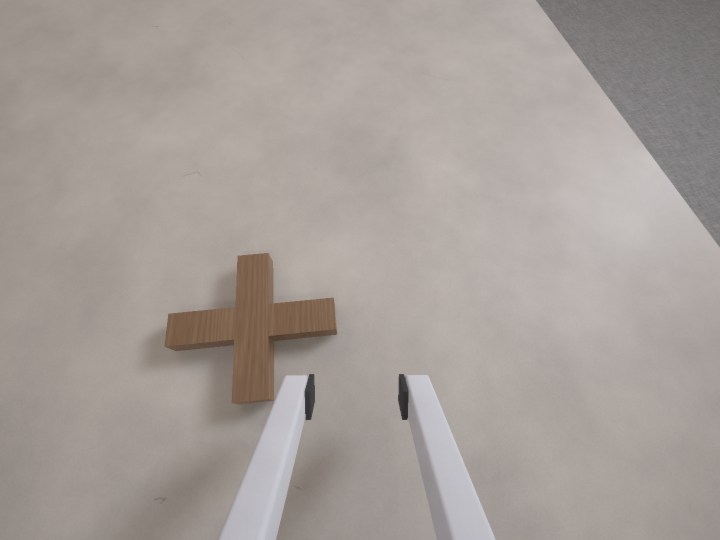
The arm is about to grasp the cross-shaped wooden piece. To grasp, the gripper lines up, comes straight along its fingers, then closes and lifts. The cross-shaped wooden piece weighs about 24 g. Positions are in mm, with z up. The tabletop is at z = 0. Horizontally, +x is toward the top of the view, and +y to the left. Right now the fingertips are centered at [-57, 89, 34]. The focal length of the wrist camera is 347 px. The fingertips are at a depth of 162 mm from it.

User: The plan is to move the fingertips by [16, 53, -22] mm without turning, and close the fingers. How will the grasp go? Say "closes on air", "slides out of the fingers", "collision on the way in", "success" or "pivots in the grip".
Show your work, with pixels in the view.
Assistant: Open fingertips: [223, 360] and [295, 360]
Their height above the table: 12 mm
Way in: clear.
The fingers overlap it by 7 mm from their tips.
Width at the pads: 19 mm
Once gripped, the pads press on it about 10° from head-on.
Weight: about 24 g
Center of mass: [254, 324]
The pads can hold that.
Answer: success

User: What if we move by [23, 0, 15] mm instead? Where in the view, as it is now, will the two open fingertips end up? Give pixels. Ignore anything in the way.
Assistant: [314, 331] and [399, 331]

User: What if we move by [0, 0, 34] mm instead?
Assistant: [305, 378] and [408, 378]
